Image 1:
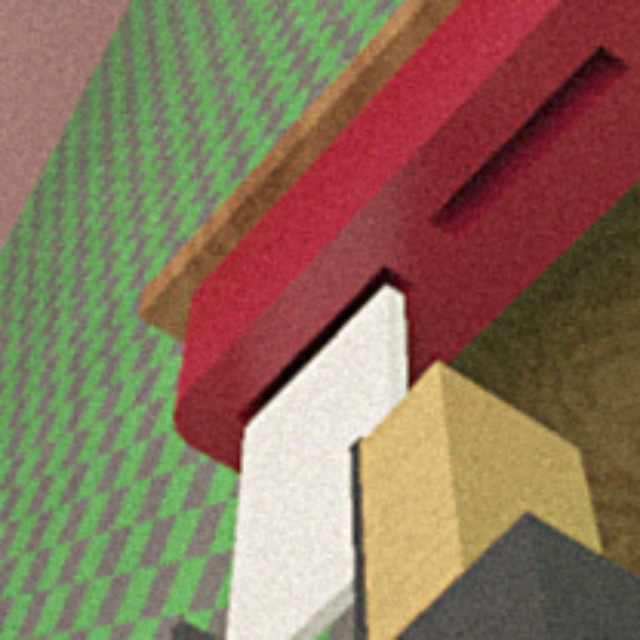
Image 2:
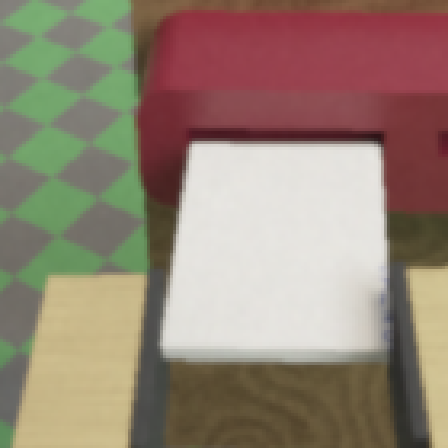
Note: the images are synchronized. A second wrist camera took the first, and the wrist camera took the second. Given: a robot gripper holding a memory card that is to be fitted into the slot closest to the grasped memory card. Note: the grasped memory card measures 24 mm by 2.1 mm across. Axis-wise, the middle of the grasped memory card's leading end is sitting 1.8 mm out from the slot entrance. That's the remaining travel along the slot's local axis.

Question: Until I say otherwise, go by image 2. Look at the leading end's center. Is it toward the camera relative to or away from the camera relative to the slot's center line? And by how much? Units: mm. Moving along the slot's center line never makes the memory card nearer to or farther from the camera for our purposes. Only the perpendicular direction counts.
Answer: 0 mm
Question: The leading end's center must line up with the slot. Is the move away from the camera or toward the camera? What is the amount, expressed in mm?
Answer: 0 mm
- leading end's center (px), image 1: [322, 363]
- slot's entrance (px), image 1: [322, 351]
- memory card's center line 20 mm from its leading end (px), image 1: [318, 514]
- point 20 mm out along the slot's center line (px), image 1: [317, 500]
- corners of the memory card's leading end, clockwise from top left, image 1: [386, 285], [402, 295], [262, 437], [246, 427]
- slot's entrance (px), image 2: [284, 141]
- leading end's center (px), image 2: [285, 150]
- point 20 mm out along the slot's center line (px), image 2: [278, 256]
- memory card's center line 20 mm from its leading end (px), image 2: [280, 268]
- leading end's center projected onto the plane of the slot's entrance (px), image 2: [286, 141]
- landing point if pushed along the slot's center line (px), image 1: [323, 351]
